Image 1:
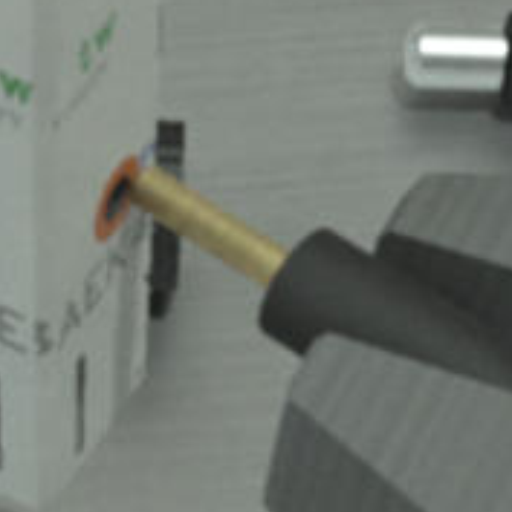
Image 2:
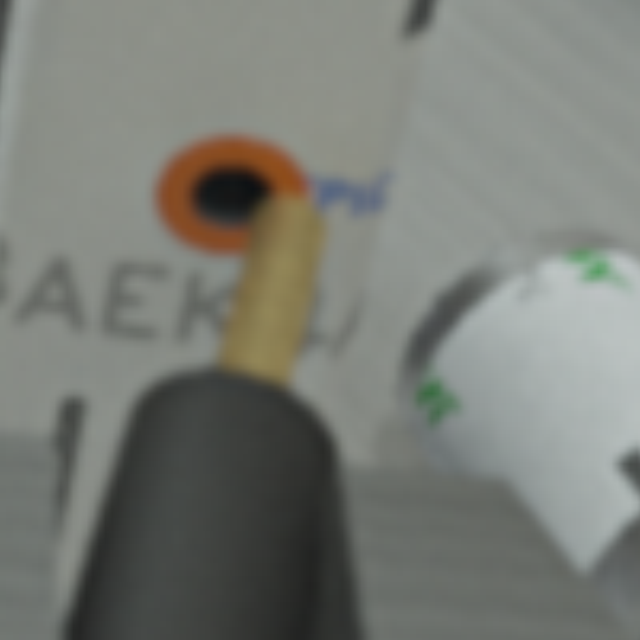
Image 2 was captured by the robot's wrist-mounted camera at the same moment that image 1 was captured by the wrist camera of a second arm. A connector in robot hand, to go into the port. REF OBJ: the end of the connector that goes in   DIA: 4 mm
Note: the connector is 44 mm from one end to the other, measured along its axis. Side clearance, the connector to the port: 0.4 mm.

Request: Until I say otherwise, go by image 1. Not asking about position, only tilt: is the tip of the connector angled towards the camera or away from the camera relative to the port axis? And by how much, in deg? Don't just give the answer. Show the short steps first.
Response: If it were straight, the connector would be seen about 71° from end-on
It's seen about 64° from end-on
Its rear end leans 71 - 64 = 7° towards the camera, so its tip points away from the camera
Answer: 7° away
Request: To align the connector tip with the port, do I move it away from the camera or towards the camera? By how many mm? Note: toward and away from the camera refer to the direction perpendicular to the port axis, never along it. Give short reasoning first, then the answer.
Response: Image 1: tip at (139, 182), port at (116, 198)
Image 2: tip at (292, 219), port at (231, 196)
Let g be the gap along the axis, d the offset away from image 1's camera, and s the offset downward in image 1
s ≈ -2.1 mm
In image 1 it looks 1.3 mm out along the axis: 0.95 g + 0.33 d = 1.3
In image 2 it looks 3.2 mm across the axis (right is positive): 0.5 d - 0.87 s = 3.2
Solving: g = 0.4 mm, d = 2.7 mm
Answer: 2.7 mm towards
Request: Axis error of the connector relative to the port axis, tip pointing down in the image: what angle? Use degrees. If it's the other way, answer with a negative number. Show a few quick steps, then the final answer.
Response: Tip at (139, 182)
30 mm back along its center line: (408, 352)
If it were straight, that would be at (445, 307)
The difference has a component of 55.2 px down in the image
At about 11.68 px/mm, that's 55.2 / 11.68 = 4.7 mm
Its rear end leans asin(4.7 / 30) = 9° that way, so its tip points up in the image
Answer: -9
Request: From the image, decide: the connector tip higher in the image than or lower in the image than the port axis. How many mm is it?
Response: 2.1 mm higher
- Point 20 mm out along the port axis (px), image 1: (319, 282)
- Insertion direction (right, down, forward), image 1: [-0.88, -0.38, 0.28]
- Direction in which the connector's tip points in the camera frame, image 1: [-0.76, -0.51, 0.39]
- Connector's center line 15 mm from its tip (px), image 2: (242, 411)
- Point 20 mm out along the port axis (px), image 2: (242, 473)
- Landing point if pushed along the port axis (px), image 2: (292, 213)
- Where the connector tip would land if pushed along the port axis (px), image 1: (135, 180)
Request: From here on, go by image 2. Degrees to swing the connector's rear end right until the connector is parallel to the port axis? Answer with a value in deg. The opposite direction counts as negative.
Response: 12
